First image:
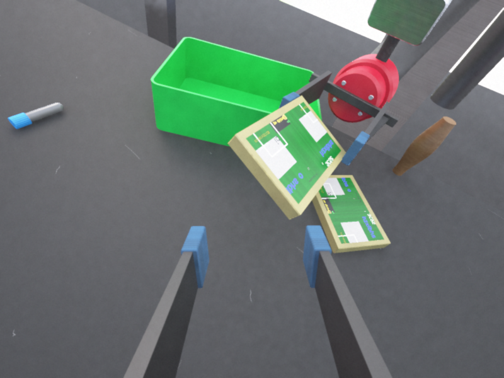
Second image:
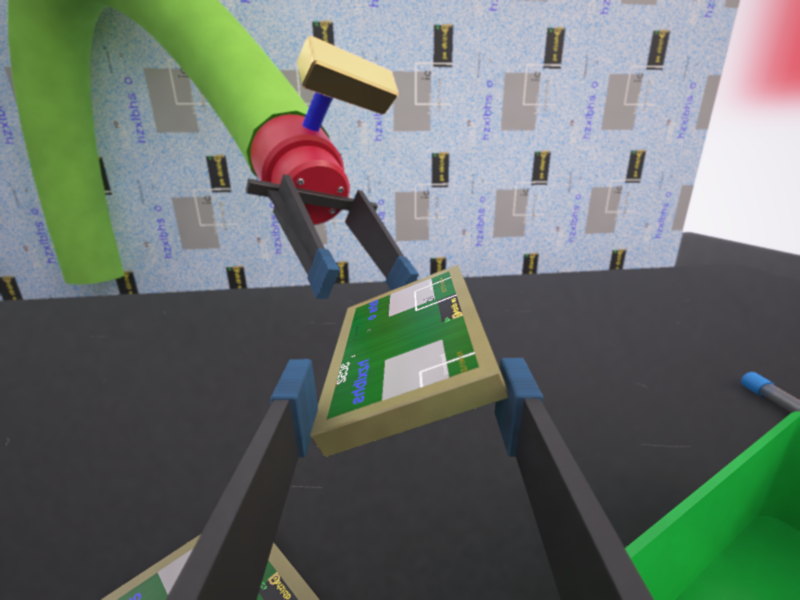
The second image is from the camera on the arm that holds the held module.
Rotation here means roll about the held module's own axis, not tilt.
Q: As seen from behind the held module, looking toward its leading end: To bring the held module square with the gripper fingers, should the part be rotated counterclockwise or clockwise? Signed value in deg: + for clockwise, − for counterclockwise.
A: 23
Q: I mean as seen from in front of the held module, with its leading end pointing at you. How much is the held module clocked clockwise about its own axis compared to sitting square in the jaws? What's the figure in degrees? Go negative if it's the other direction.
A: 23
